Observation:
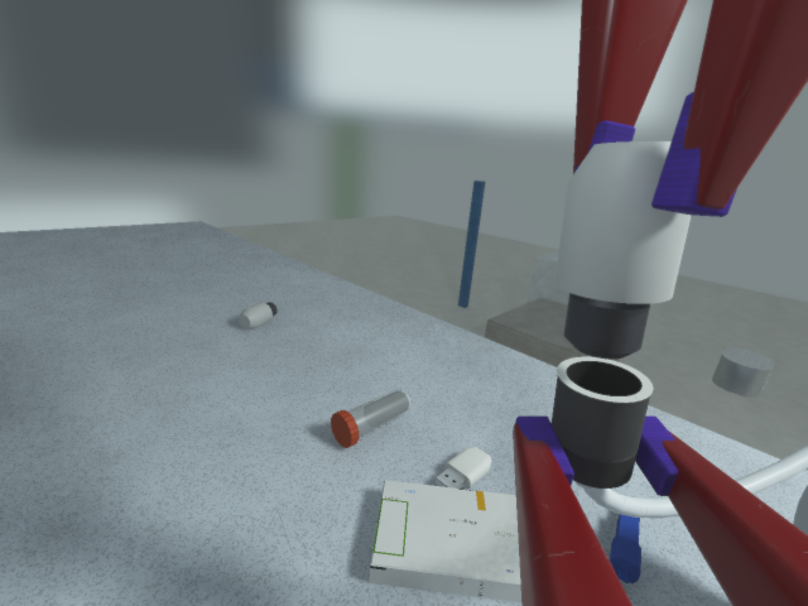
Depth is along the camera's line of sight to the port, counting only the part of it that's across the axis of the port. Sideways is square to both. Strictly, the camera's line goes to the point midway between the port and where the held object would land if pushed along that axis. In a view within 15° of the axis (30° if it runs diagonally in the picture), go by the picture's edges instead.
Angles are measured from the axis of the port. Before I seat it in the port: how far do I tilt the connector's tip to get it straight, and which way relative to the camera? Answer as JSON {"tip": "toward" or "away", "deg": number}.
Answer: {"tip": "away", "deg": 2.6}
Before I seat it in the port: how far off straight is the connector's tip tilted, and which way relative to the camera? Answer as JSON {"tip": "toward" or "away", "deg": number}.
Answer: {"tip": "toward", "deg": 2.6}
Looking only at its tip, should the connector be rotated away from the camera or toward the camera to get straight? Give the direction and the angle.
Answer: Away from the camera, 2.6°
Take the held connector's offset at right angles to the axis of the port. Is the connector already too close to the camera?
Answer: Yes
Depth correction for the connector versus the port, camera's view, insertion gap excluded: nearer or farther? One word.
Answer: farther
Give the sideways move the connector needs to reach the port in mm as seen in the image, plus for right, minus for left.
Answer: +1.6 mm
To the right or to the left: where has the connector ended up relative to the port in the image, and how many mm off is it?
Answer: To the left, 1.6 mm
